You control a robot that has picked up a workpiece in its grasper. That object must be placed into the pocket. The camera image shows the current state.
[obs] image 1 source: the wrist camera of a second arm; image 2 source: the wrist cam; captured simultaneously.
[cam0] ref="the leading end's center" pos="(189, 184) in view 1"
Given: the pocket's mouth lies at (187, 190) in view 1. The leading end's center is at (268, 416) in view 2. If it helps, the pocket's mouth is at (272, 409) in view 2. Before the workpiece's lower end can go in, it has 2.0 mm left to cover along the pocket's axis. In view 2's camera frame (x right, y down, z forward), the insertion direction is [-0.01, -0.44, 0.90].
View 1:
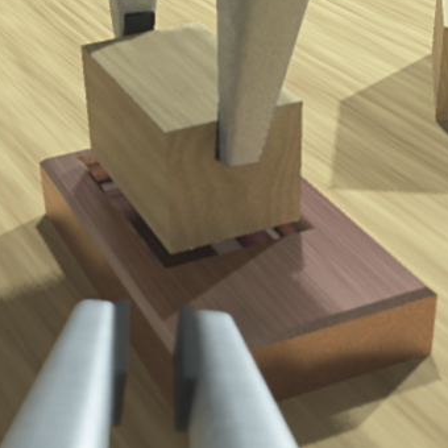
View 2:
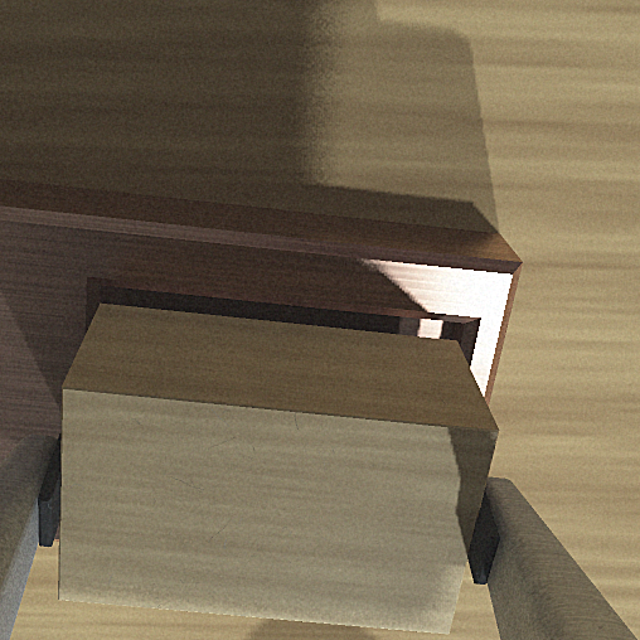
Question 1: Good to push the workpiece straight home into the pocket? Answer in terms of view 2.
Yes. It's lined up and straight, so slide it straight in.
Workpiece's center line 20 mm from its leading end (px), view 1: (186, 117)
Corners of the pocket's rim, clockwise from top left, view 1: (84, 158), (204, 130), (304, 226), (166, 263)
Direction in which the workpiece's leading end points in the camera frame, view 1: [0.05, 0.84, 0.54]
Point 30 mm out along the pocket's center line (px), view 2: (274, 500)
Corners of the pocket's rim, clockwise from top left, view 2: (98, 289), (467, 327), (426, 516), (91, 486)
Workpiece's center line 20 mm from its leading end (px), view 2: (268, 474)
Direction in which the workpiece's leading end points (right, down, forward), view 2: [0.00, -0.44, 0.90]
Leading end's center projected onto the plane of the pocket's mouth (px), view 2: (268, 411)
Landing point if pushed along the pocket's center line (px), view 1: (189, 191)
